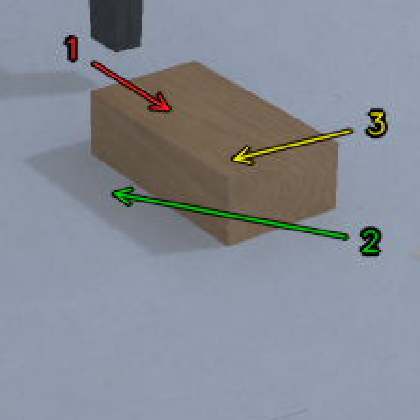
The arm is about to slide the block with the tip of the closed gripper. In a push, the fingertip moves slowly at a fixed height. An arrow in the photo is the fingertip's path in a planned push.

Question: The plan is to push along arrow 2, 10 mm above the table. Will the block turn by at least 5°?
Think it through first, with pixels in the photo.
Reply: The push goes from (345, 237) to (115, 193).
In the photo, it goes mostly left.
The center of mass is at (210, 148).
The push's line passes below the center of mass.
Pushing left, below the center of mass, turns it clockwise.
Answer: Yes.
